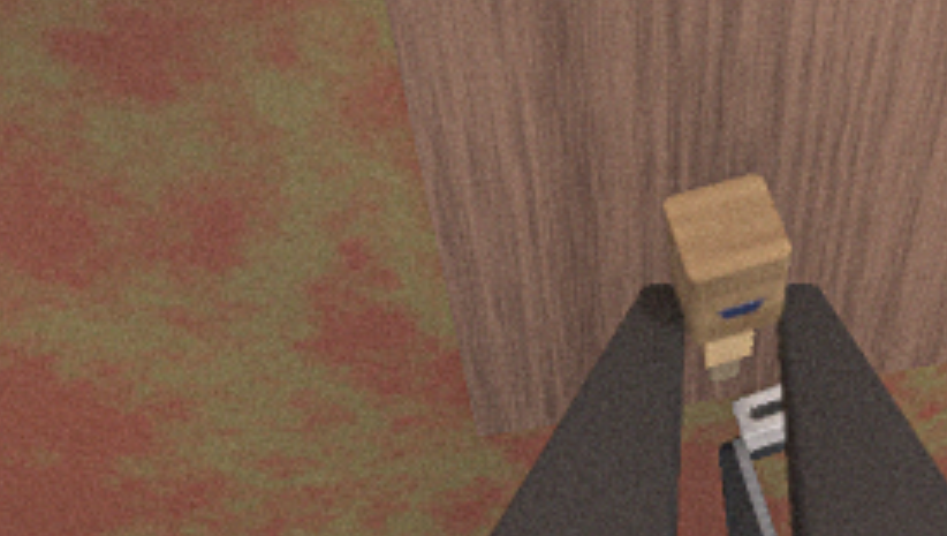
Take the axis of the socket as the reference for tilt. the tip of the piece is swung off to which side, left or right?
left
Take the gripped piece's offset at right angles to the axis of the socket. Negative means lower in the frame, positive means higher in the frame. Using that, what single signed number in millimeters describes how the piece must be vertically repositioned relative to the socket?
-5.3 mm
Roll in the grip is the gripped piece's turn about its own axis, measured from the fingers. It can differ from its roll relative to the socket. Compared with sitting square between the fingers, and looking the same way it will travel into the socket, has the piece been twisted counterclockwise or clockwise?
counterclockwise
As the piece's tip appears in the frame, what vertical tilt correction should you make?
Tip tilted up
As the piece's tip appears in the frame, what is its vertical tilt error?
Tip tilted down
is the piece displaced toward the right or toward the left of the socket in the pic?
toward the left
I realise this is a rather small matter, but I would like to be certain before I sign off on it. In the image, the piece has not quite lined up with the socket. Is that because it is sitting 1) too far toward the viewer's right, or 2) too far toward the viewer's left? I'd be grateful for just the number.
2
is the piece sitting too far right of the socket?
no
